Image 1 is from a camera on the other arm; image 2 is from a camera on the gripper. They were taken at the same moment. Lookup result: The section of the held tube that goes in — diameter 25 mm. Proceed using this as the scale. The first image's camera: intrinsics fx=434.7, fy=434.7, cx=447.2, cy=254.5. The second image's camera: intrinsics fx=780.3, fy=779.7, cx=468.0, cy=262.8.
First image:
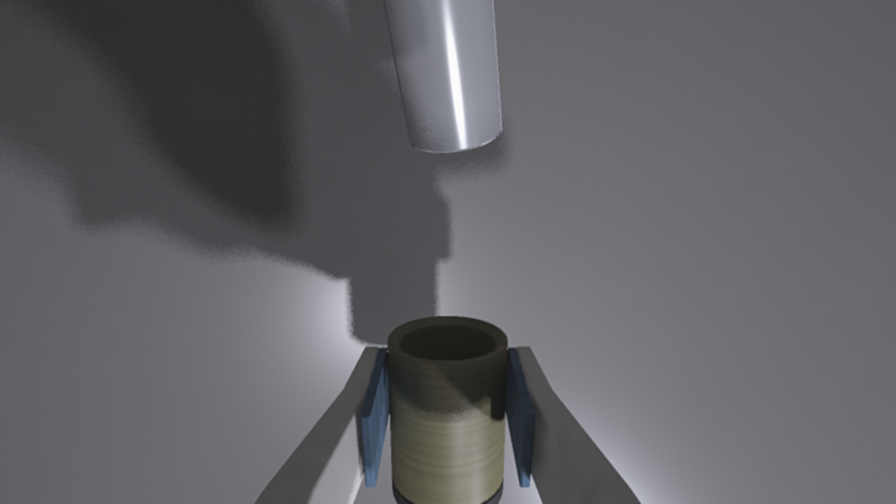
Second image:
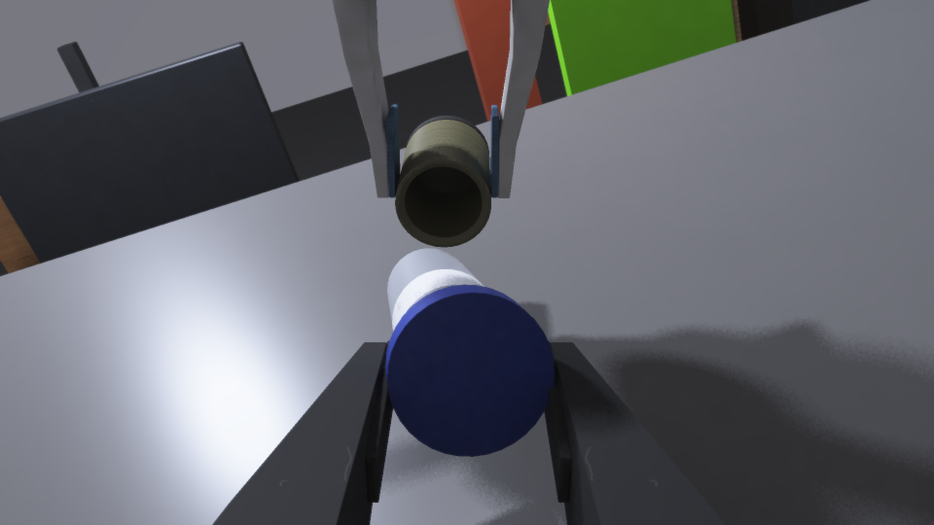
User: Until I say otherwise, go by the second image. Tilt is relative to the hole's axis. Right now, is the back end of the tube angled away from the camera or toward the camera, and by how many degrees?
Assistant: Toward the camera, 22 degrees

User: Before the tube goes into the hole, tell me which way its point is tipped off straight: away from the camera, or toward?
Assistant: Away

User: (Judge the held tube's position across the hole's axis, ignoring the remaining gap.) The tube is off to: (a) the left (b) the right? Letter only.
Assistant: a

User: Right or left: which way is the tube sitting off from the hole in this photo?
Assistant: left

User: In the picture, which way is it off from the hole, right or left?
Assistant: left

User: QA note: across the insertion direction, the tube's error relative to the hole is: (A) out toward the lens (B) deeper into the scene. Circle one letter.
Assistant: B

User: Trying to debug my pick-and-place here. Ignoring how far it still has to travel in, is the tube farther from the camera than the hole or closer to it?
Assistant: Farther

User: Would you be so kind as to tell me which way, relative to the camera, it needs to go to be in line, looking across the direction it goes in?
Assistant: Toward the camera

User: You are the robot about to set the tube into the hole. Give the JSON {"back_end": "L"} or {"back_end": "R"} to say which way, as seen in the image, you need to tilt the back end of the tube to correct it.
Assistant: {"back_end": "L"}
